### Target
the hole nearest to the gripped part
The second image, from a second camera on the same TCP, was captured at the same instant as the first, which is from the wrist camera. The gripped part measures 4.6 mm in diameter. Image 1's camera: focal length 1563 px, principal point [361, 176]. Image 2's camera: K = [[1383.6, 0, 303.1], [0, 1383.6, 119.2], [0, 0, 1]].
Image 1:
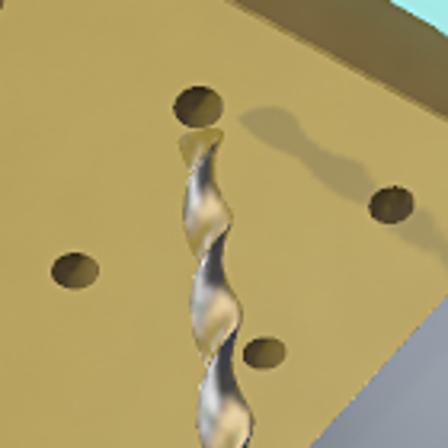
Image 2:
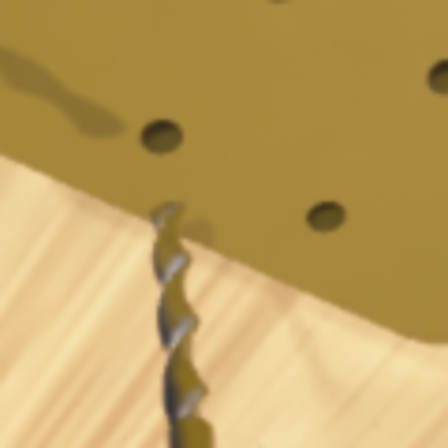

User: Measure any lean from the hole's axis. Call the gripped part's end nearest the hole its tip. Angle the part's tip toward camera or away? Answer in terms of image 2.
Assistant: toward
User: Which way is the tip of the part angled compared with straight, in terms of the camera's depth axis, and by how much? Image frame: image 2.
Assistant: Away from the camera, 8°
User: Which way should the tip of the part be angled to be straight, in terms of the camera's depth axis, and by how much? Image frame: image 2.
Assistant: Toward the camera, 8°
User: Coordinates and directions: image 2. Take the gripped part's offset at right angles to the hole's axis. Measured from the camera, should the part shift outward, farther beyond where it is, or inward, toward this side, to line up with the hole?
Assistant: Inward
